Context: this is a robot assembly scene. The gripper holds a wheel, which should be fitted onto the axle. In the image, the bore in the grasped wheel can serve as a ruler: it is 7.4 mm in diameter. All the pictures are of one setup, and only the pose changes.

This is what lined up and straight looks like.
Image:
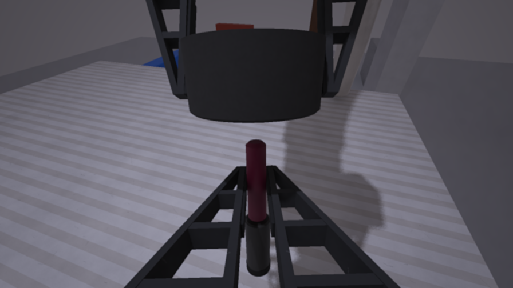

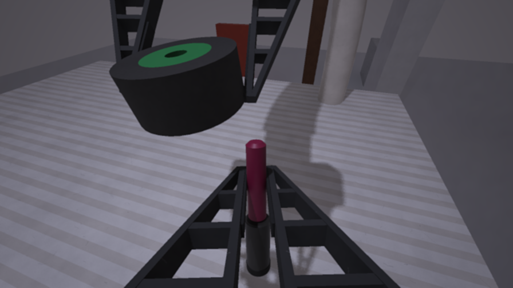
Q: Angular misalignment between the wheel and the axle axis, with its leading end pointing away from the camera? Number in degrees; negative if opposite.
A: 19
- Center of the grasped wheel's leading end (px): (194, 105)
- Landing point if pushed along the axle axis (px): (197, 131)
